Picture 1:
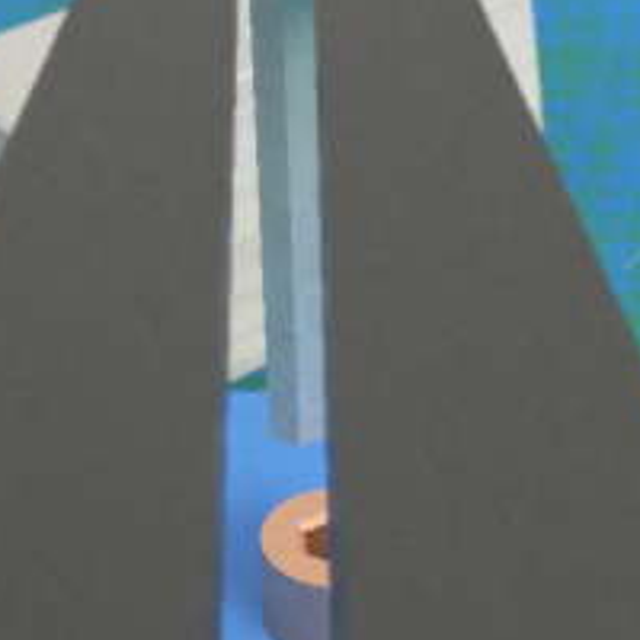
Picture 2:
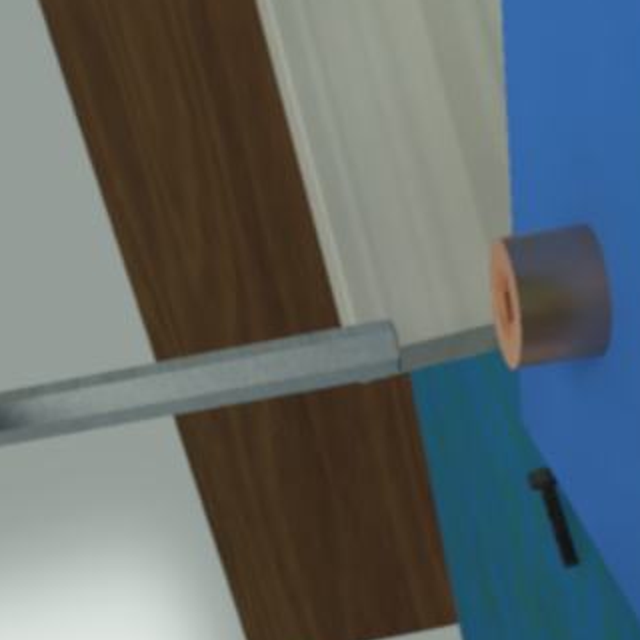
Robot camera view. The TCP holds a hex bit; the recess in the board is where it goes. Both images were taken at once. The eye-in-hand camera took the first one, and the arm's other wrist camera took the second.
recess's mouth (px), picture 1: [337, 536]
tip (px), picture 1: [299, 428]
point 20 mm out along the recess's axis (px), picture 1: [338, 309]
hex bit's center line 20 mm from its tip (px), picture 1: [290, 196]
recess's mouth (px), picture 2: [504, 303]
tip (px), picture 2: [396, 345]
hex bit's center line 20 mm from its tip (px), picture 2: [176, 386]
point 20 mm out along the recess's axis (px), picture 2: [273, 338]
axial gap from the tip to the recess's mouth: 9.3 mm
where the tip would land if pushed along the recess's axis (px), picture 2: [503, 329]
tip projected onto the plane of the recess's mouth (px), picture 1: [300, 531]
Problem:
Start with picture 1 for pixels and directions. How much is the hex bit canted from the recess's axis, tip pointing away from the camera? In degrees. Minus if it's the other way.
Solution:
2
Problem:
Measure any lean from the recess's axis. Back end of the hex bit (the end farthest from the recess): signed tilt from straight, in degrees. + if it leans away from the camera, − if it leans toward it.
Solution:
-2°
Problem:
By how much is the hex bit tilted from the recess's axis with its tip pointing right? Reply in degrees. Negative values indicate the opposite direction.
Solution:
2
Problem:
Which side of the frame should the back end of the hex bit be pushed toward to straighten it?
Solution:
Right
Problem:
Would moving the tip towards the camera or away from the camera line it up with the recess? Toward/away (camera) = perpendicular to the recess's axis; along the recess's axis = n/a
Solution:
towards
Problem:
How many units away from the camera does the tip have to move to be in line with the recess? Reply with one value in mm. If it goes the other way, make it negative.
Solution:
-0.6
